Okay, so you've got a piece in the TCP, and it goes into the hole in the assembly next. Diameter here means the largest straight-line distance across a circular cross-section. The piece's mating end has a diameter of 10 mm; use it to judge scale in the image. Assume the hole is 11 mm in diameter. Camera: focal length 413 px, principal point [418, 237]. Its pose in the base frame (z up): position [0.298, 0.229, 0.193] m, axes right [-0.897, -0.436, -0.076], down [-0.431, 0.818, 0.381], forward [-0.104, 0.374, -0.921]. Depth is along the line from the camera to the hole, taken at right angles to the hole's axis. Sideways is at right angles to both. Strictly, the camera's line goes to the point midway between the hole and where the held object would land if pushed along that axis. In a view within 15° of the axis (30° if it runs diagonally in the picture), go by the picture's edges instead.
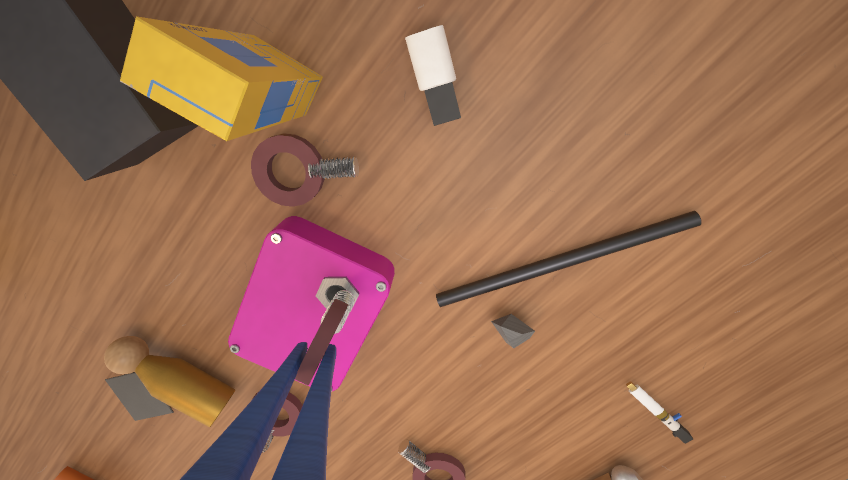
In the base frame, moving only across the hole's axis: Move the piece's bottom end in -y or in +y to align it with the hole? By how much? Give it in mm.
5 mm +y

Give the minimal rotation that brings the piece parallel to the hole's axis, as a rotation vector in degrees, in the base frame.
[0, -2, 0]

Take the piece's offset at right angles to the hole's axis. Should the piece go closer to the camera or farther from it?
Farther

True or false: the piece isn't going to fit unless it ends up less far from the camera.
False

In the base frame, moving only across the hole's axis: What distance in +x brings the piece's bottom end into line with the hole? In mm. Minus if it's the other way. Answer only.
4

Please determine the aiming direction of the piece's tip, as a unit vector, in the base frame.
[-0.03, 0.00, -1.00]

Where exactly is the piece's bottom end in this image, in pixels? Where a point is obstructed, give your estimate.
[344, 298]

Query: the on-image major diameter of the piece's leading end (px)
20

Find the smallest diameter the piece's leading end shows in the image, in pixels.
17

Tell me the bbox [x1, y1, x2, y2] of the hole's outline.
[326, 285, 347, 304]

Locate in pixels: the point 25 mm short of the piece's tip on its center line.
[329, 328]

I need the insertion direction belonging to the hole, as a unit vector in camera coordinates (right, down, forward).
[0.08, -0.38, 0.92]

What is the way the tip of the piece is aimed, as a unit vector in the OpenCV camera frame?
[0.10, -0.37, 0.92]

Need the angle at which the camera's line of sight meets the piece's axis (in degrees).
34.0

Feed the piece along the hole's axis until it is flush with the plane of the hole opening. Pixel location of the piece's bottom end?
[348, 291]
